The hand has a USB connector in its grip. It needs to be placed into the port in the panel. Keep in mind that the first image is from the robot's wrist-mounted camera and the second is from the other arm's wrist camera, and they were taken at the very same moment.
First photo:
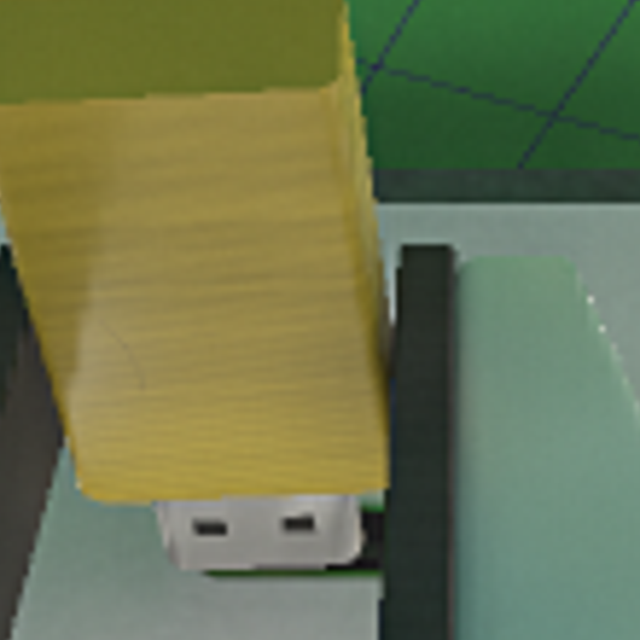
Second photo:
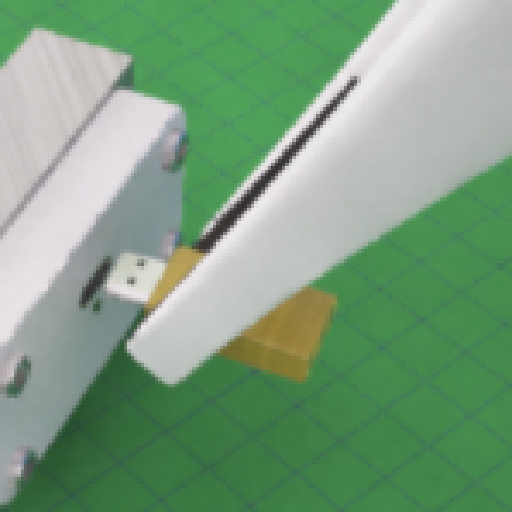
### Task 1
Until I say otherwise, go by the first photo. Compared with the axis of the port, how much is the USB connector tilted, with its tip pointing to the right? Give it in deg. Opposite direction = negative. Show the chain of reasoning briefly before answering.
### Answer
Tip at (265, 547)
30 mm back along its center line: (158, 47)
If it were straight, that would be at (218, 77)
The difference has a component of 58.1 px to the left
At about 29.38 px/mm, that's 58.1 / 29.38 = 2.0 mm
Its tail end leans asin(2.0 / 30) = 4° that way, so its tip points to the right
Final answer: 4
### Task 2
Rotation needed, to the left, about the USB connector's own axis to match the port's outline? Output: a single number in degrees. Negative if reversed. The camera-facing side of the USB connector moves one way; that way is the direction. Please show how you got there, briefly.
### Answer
Across its tip, its midline runs from (168, 550) to (362, 543)
Matched to the port, that would run from (168, 550) to (362, 543)
So it's rolled about 0°
Final answer: 0
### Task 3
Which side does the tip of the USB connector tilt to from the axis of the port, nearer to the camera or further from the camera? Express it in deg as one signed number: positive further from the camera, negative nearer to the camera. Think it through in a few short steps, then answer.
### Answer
Tip at (265, 547)
30 mm back along its center line: (158, 47)
If it were straight, that would be at (218, 77)
The difference has a component of 36.9 px further from the camera
At about 22.07 px/mm, that's 36.9 / 22.07 = 1.7 mm
Its tail end leans asin(1.7 / 30) = 3° that way, so its tip points nearer to the camera
Final answer: -3
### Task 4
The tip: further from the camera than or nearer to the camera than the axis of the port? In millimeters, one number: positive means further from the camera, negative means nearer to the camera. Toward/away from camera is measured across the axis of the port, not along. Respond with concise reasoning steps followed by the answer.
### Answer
The first photo: tip at (265, 547), port at (299, 541)
The second photo: tip at (114, 272), port at (95, 282)
Let g be the gap along the axis, d the offset away from the first photo's camera, and s the offset to the right in the first photo
s ≈ -1.5 mm
In the first photo it looks -0.1 mm out along the axis: 0.53 g + 0.84 d + 0.01 s = -0.1
In the second photo it looks 2.0 mm out along the axis: 0.94 g + 0.27 d - 0.2 s = 2.0
Solving: g = 2.2 mm, d = -1.5 mm
Final answer: -1.5
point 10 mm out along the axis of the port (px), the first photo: (289, 408)
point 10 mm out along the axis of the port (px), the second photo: (159, 304)
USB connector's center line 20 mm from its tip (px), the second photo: (249, 315)
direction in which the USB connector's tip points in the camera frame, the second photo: [-0.92, -0.34, 0.18]
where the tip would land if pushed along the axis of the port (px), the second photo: (99, 266)
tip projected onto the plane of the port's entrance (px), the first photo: (268, 575)
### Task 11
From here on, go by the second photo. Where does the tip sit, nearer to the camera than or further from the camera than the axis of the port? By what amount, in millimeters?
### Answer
0.4 mm nearer
